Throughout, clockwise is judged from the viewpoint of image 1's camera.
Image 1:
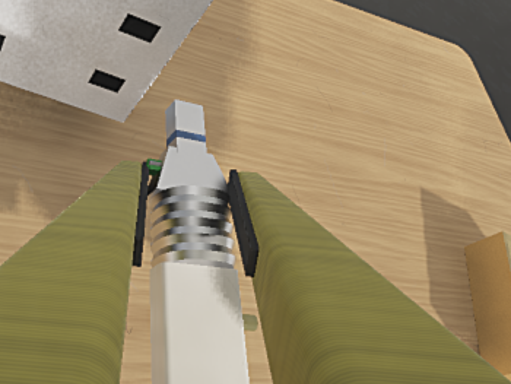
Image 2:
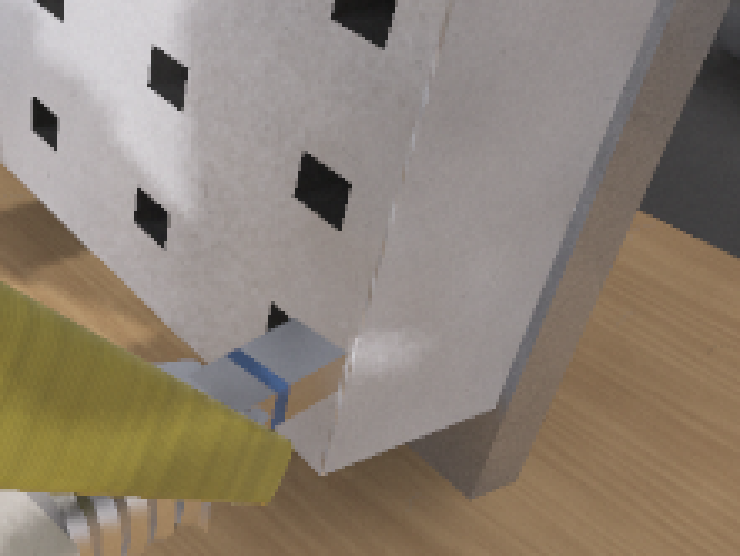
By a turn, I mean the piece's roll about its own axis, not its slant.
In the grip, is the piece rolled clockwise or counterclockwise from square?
Clockwise
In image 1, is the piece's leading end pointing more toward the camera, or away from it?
Away
